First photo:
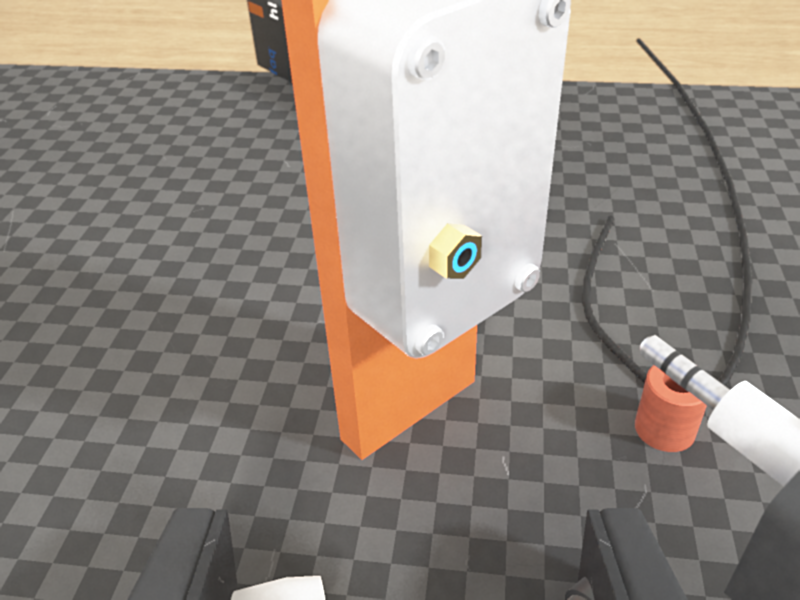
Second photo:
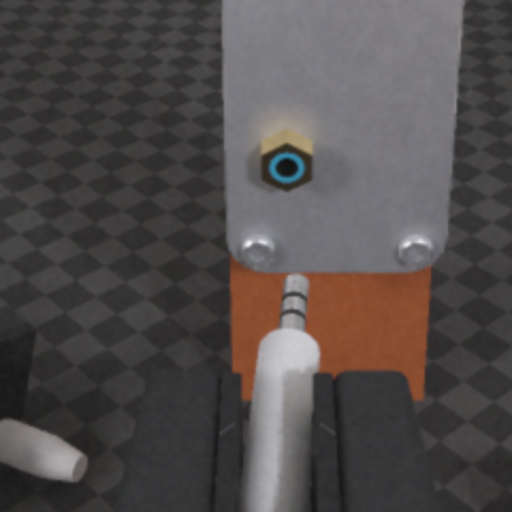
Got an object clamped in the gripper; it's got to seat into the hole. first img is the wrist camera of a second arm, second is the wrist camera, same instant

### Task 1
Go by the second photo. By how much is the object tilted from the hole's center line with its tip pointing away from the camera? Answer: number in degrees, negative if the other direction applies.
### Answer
-2.4

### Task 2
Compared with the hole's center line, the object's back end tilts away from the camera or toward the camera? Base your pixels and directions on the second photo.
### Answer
away
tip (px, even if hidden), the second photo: [296, 281]

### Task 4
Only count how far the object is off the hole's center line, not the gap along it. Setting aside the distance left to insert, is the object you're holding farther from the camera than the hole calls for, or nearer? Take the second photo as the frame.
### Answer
Nearer

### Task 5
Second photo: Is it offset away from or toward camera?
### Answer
Toward

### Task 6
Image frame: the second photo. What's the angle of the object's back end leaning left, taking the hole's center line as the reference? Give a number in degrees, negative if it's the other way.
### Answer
4.8

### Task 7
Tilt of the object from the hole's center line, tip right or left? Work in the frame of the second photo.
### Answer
right
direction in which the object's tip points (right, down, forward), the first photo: [-0.59, -0.55, 0.59]
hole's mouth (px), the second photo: [286, 167]
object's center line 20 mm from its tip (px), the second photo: [285, 385]
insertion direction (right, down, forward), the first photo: [-0.66, -0.48, 0.58]
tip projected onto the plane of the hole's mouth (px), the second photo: [293, 146]
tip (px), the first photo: [645, 343]

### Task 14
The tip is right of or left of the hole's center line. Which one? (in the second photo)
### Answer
right

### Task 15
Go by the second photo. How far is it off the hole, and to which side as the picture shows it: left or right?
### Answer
1.2 mm to the right
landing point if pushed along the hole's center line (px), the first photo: [469, 235]
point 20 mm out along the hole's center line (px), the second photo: [287, 238]
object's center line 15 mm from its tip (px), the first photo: [734, 409]
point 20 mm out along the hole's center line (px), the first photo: [552, 313]
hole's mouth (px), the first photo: [464, 257]
